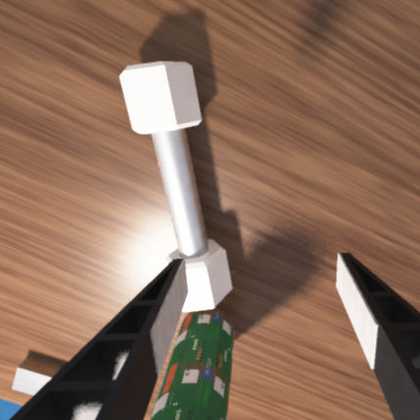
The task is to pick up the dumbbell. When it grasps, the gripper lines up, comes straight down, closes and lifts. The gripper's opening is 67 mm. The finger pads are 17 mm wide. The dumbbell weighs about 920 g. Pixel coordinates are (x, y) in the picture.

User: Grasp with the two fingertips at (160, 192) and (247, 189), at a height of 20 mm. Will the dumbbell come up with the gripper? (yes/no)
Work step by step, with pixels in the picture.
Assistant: Way in: clear.
The fingers overlap it by 14 mm from their tips.
Width at the pads: 24 mm
Once gripped, the pads press on it head-on.
Weight: about 920 g
Center of mass: (182, 193), 1 mm horizontally from the middle of where it's gripped
The pads can hold that.
Answer: yes
